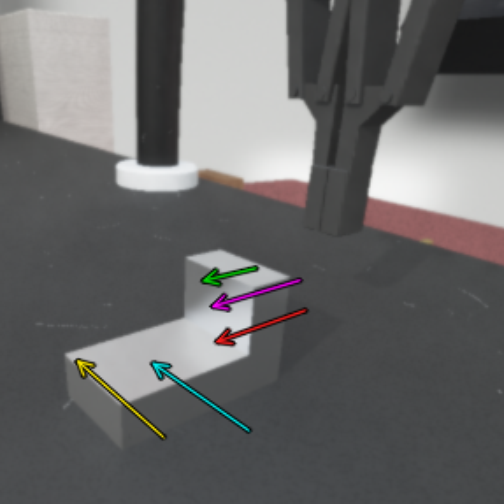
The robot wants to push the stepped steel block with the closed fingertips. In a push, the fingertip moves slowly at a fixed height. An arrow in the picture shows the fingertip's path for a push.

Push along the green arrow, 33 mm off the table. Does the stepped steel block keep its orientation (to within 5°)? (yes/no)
no
